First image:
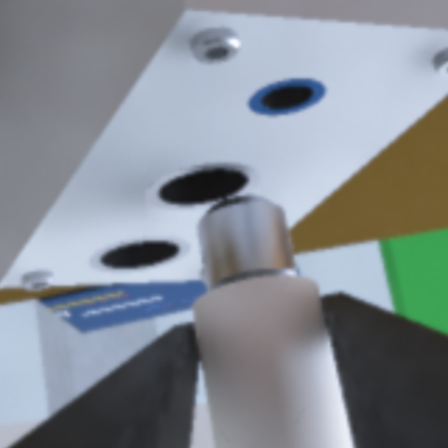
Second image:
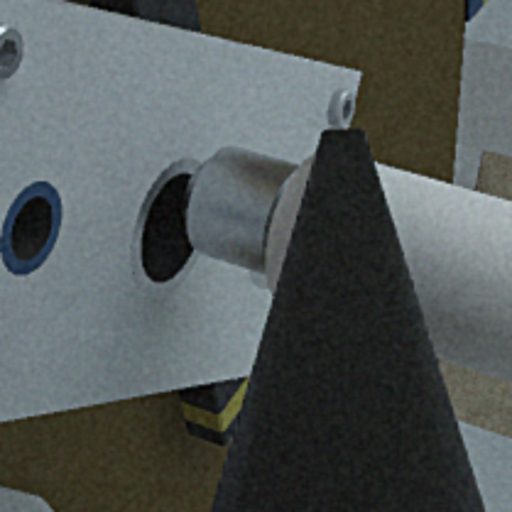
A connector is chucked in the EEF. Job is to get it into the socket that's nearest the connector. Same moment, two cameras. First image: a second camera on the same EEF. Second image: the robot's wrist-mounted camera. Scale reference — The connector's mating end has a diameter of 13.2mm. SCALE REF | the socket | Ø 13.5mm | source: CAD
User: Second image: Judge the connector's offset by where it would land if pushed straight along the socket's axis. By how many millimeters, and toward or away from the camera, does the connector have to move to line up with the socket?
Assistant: 1 mm away from the camera.
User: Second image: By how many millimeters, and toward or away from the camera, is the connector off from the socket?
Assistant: 1 mm toward the camera.
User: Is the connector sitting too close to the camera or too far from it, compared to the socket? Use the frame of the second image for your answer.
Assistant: Too close
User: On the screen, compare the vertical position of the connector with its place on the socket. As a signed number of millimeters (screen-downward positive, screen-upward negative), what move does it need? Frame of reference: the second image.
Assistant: +5 mm
